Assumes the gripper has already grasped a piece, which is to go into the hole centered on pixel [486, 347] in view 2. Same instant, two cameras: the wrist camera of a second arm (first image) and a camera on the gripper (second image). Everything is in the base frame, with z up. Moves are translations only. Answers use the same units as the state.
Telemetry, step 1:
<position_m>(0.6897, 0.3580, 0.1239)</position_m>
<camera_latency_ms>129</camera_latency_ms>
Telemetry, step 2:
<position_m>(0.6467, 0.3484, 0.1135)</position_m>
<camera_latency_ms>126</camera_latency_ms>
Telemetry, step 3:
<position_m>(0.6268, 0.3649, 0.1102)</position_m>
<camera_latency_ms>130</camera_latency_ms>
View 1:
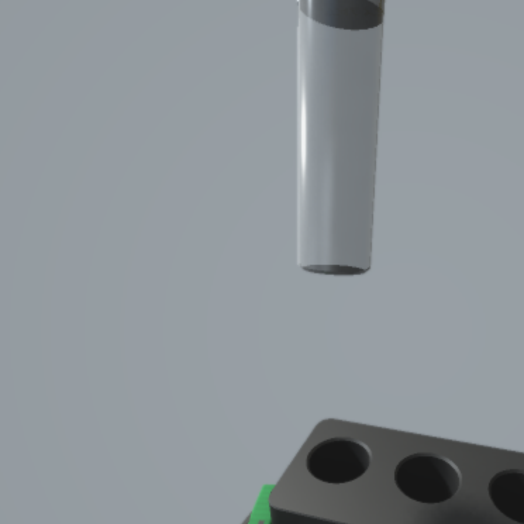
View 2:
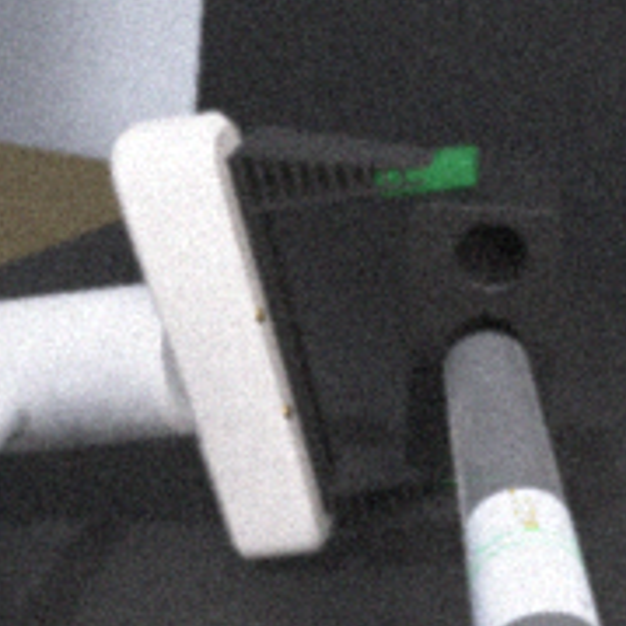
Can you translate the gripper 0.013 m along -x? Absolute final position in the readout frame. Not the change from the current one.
(0.6138, 0.3649, 0.1102)

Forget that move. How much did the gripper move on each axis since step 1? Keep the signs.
(-0.0629, 0.0069, -0.0137)

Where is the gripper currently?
(0.6268, 0.3649, 0.1102)

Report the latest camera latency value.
130 ms
